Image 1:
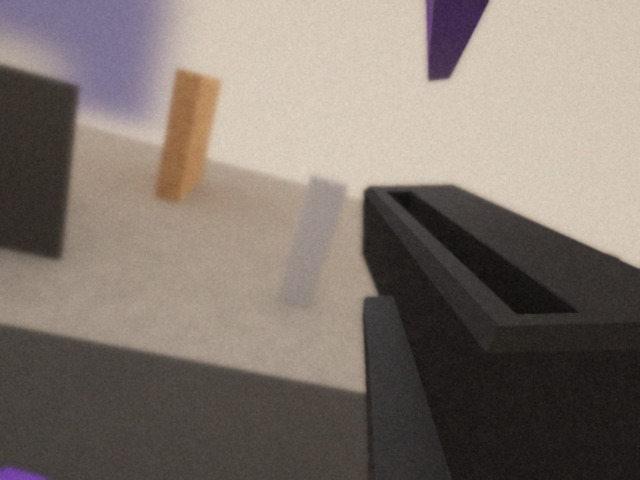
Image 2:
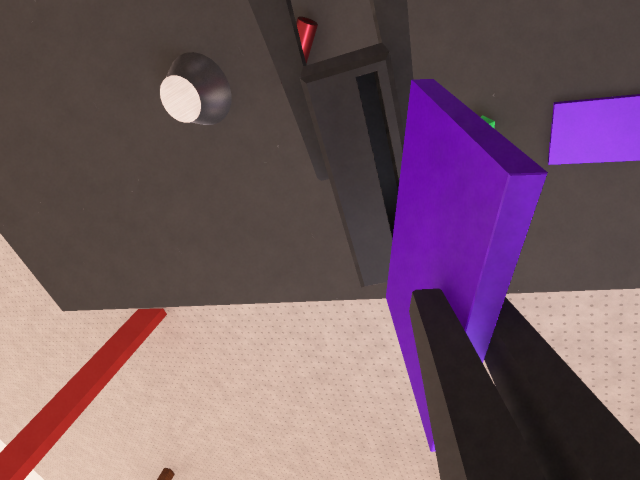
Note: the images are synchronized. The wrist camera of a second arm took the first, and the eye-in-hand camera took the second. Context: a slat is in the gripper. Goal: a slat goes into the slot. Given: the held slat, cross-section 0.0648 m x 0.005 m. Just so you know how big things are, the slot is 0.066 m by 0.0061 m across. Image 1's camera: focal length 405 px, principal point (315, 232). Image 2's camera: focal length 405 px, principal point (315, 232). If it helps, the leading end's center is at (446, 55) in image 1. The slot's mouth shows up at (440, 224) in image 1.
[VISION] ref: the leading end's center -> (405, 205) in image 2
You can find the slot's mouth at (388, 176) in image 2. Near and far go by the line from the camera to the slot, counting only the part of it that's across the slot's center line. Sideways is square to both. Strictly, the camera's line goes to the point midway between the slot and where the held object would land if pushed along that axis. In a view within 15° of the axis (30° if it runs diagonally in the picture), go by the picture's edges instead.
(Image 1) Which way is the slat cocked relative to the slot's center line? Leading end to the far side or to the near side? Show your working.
If it were straight, the slat would be seen about 97° from end-on
It's seen about 99° from end-on
Its tail end leans 99 - 97 = 2° to the far side, so its leading end points to the near side
So: Near side
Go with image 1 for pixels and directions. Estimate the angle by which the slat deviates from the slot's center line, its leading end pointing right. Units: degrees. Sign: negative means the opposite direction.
5
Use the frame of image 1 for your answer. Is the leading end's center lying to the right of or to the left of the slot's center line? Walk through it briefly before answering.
Leading end at (446, 55), slot at (440, 224)
Gap along the axis ≈ 26.9 mm
Pushed straight in, it lands at (435, 229)
Its miss has a component of 4.5 px left
Scale that way ≈ 6.13 px/mm
Offset = 4.5 / 6.13 = 0.7 mm
So: Left
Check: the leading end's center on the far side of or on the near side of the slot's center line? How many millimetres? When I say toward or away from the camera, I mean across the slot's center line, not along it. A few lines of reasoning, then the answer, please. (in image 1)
Image 1: leading end at (446, 55), slot at (440, 224)
Image 2: leading end at (405, 205), slot at (388, 176)
Let g be the gap along the axis, d the offset away from image 1's camera, and s the offset to the right in image 1
s ≈ -0.7 mm
In image 1 it looks 25.1 mm out along the axis: 0.97 g + 0.25 d = 25.1
In image 2 it looks 8.7 mm out along the axis: 0.43 g + 0.83 d - 0.35 s = 8.7
Solving: g = 26.8 mm, d = -3.7 mm
So: 3.7 mm to the near side
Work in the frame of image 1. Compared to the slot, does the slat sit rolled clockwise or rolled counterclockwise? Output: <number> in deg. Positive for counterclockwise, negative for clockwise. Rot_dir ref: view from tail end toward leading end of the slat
-16
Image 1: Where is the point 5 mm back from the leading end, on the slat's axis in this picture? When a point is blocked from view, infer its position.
(446, 18)
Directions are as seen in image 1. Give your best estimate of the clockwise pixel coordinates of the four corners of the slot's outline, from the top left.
(386, 191), (410, 190), (581, 311), (517, 313)
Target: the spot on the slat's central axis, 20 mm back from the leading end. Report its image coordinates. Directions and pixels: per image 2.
(426, 250)
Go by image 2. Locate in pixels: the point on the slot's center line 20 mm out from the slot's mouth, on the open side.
(397, 205)
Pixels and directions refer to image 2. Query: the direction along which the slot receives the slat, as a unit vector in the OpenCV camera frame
[0.03, -0.53, 0.85]
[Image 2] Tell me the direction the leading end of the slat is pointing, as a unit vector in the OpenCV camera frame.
[-0.06, -0.56, 0.83]
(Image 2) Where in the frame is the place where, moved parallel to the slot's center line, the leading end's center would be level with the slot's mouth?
(392, 166)
